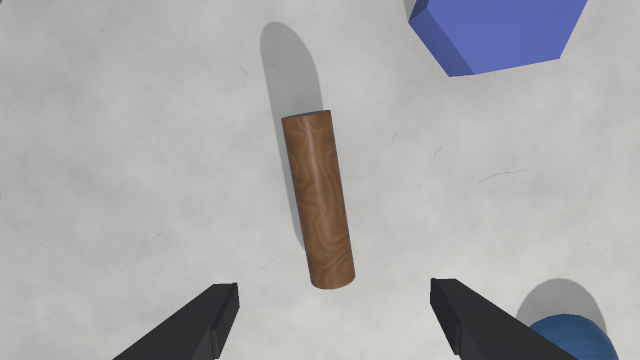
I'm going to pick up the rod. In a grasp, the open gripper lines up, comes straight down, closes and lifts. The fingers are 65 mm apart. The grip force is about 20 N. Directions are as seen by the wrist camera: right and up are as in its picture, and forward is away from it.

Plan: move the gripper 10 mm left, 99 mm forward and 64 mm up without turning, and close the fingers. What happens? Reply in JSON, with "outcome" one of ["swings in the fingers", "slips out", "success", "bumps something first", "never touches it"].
{"outcome": "success"}
